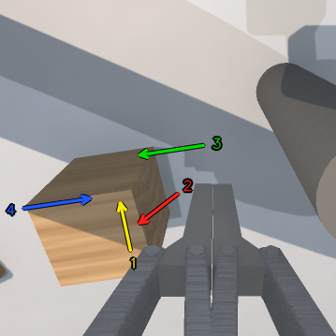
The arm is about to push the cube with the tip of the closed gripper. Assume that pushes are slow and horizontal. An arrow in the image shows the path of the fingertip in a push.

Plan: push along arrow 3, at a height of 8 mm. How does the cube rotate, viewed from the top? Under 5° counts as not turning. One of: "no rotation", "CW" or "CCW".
CCW

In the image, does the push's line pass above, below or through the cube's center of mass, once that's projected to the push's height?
Above it

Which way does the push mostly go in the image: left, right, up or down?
left
